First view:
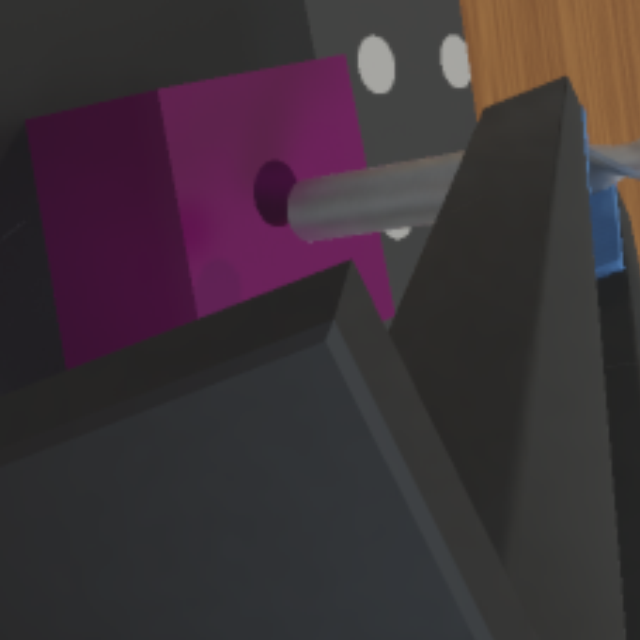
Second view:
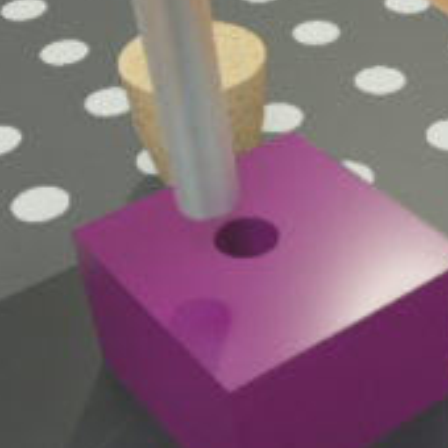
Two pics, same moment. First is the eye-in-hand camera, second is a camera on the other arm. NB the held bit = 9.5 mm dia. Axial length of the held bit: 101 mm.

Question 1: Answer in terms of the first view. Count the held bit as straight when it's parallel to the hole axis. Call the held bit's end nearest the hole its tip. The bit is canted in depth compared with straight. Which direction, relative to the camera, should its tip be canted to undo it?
Toward the camera

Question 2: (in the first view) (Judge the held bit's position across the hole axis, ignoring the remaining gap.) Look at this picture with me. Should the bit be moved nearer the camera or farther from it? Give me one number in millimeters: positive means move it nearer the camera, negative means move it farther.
-7.2 mm

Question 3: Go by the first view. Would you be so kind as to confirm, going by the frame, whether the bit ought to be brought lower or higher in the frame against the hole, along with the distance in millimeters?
Higher, 3.4 mm
